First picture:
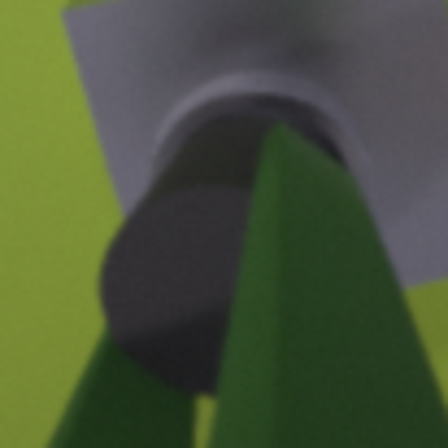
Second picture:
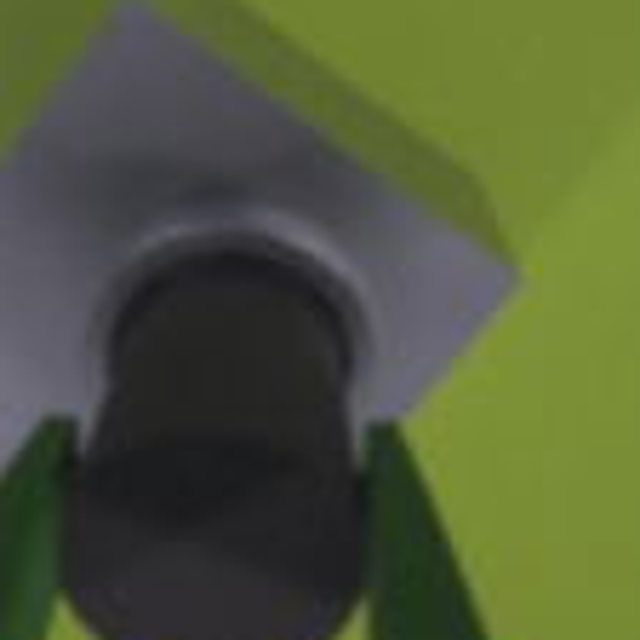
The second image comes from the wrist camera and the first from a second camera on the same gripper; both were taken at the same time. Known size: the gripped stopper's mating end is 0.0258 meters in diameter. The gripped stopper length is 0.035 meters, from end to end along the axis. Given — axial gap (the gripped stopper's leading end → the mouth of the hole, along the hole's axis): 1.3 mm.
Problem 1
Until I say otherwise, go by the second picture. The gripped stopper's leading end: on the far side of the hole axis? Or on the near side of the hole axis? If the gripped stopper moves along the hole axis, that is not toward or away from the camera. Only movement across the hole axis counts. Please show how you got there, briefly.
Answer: The second picture: leading end at [229, 380], hole at [228, 365]
The first picture: leading end at [251, 195], hole at [258, 195]
Let g be the gap along the axis, d the offset away from the second picture's camera, and s the offset to the right in the second picture
s ≈ 0.3 mm
In the second picture it looks 1.6 mm out along the axis: 0.38 g + 0.93 d = 1.6
In the first picture it looks 0.1 mm out along the axis: 0.41 g - 0.6 d + 0.69 s = 0.1
Solving: g = 1.4 mm, d = 1.1 mm
=> Far side

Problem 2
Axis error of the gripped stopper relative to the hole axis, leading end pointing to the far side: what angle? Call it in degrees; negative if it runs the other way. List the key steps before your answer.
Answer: Leading end at [229, 380]
30 mm back along its center line: [213, 536]
If it were straight, that would be at [215, 507]
The difference has a component of 29.4 px to the far side
At about 9.75 px/mm, that's 29.4 / 9.75 = 3.0 mm
Its back end leans asin(3.0 / 30) = 6° that way, so its leading end points to the near side
=> -6
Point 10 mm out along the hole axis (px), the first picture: [257, 224]
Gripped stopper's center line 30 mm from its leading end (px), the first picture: [222, 281]
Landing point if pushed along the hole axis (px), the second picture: [230, 376]
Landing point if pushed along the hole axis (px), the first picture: [251, 191]
